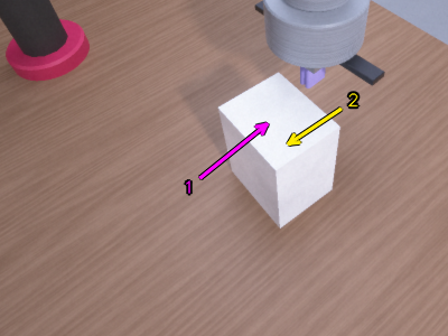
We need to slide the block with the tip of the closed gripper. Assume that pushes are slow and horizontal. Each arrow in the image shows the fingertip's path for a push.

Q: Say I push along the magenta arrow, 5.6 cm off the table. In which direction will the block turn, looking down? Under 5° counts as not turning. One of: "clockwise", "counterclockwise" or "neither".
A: clockwise
